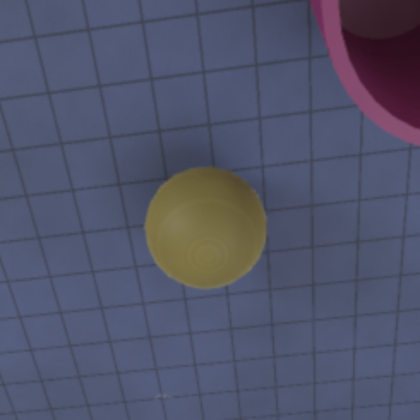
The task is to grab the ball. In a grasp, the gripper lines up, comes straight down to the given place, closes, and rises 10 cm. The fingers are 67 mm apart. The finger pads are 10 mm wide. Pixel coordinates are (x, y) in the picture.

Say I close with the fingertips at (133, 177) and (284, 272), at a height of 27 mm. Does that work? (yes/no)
yes
